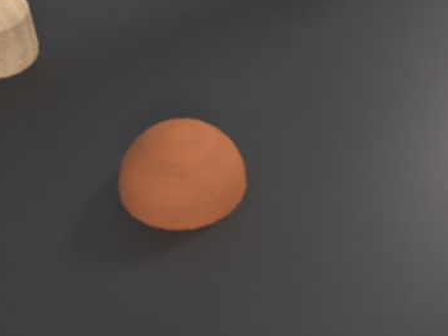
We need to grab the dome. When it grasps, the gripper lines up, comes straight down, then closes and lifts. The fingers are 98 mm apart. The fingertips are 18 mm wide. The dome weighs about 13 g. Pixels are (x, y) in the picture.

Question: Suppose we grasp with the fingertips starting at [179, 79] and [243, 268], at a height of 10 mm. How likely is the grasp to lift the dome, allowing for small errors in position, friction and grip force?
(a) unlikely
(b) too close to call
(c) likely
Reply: b
